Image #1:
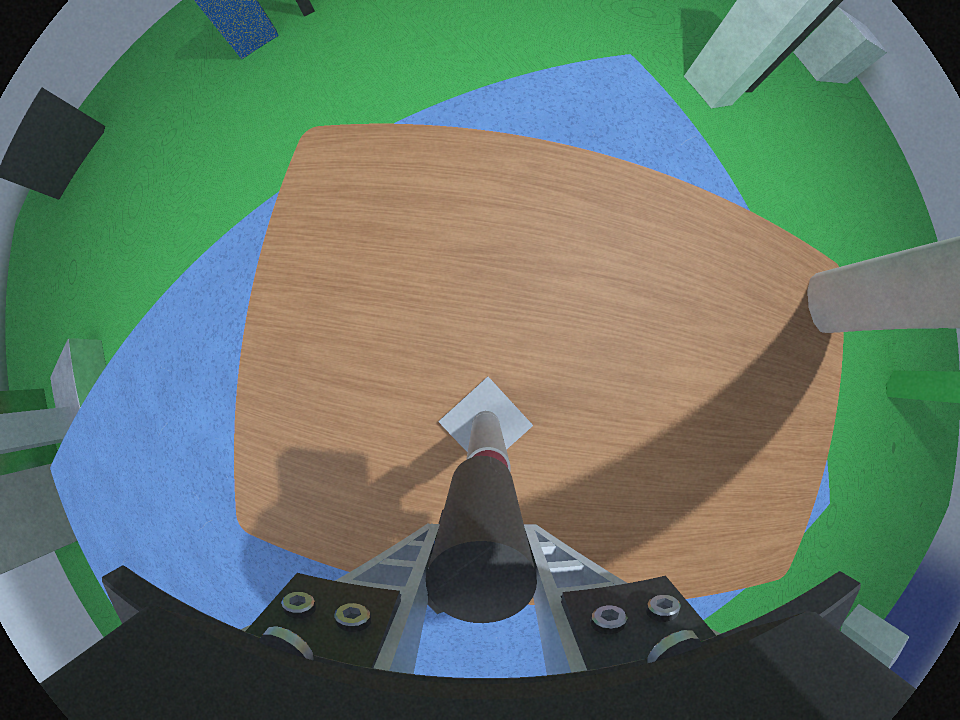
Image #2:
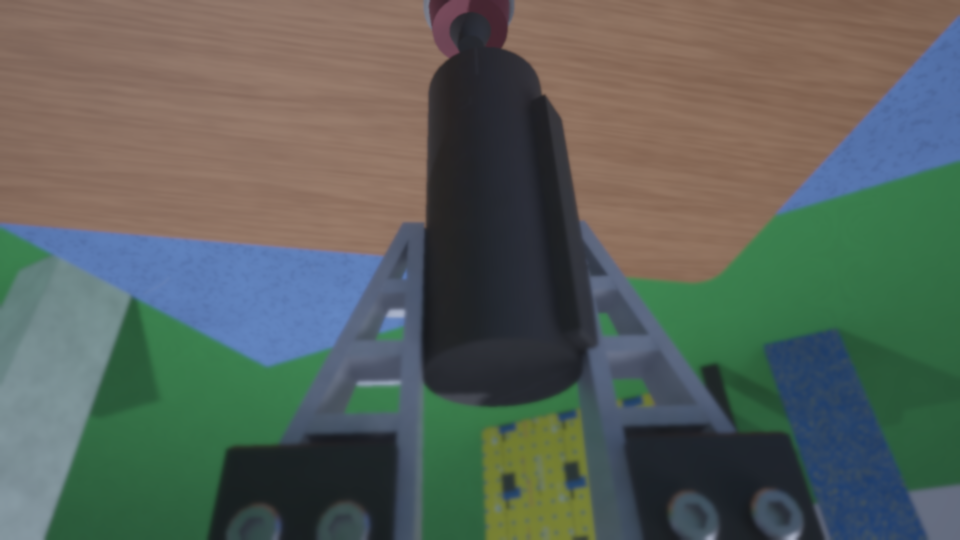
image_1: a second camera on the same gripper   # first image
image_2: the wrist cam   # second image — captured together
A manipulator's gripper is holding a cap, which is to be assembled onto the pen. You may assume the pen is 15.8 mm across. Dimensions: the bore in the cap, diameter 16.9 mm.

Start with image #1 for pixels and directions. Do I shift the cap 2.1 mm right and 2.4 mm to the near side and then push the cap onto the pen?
No. That move goes the wrong way. Shift the cap 2.1 mm right and 2.4 mm to the far side. Then push it straight on.
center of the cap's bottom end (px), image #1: [482, 484]
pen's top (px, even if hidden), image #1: [488, 479]
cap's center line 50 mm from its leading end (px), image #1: [481, 574]
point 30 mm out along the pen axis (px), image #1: [489, 516]
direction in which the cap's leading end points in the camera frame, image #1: [0.01, 0.00, 1.00]
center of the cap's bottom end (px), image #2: [484, 95]
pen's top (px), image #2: [470, 47]
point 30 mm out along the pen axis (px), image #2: [476, 163]
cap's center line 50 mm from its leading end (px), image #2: [500, 349]
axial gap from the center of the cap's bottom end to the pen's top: 10.8 mm
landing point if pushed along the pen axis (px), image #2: [482, 57]
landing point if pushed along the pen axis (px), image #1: [482, 473]

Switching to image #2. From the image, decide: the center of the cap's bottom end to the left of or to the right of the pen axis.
right

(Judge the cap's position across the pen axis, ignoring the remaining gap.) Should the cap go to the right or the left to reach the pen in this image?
The left
